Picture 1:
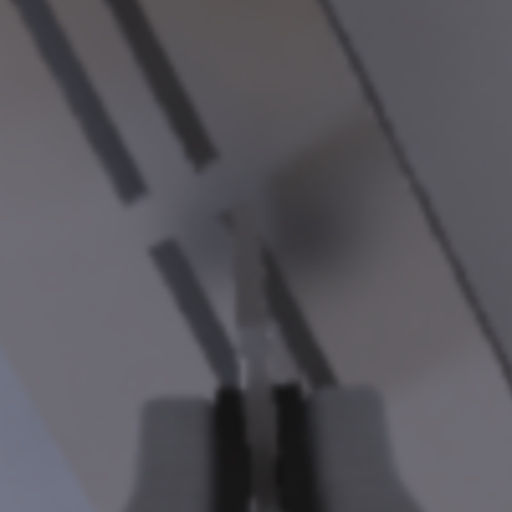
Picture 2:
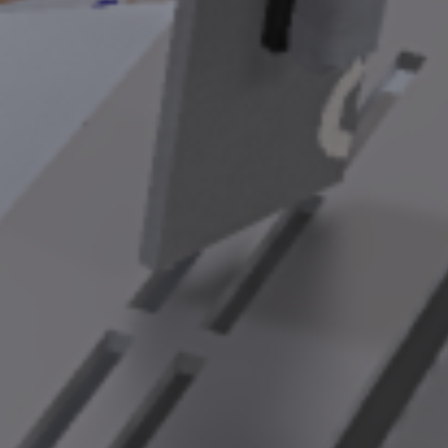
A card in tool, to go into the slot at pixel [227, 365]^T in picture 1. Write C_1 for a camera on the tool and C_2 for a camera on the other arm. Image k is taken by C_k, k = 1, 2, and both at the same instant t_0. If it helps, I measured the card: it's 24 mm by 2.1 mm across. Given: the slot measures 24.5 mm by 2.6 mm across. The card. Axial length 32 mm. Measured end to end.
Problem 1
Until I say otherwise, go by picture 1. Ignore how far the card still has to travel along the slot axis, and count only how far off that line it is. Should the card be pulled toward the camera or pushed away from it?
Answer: pushed
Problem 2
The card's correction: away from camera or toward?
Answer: Away from the camera.
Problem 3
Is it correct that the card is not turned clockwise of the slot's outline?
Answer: No
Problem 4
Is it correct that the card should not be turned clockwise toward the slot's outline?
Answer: Yes
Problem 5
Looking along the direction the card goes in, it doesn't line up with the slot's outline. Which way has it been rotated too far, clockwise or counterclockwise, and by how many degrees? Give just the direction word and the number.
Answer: clockwise 22
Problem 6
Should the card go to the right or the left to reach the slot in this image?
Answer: The left
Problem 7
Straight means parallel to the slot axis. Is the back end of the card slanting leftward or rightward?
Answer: It slants rightward.
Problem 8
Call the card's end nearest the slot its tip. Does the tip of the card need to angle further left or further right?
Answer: Further right
